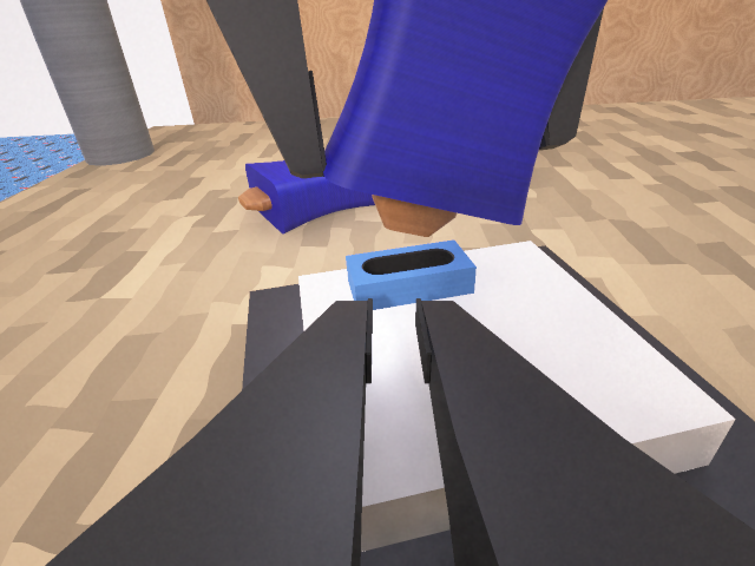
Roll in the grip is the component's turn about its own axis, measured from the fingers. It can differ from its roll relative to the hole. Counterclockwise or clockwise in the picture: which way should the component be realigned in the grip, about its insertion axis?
counterclockwise

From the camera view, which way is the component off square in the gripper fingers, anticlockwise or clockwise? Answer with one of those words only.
clockwise

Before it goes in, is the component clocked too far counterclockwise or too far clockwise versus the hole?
clockwise

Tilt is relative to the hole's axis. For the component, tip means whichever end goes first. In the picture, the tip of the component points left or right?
left

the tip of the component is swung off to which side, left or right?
left

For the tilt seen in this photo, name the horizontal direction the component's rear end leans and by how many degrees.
Right, 18°

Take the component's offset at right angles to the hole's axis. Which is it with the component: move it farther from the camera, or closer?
Move it closer to the camera, 2.6 mm.

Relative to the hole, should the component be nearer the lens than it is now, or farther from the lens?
Nearer

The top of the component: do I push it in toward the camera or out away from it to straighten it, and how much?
In toward the camera, 6 degrees

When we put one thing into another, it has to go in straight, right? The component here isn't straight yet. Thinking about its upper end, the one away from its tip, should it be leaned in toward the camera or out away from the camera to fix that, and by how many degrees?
In toward the camera, 6 degrees.
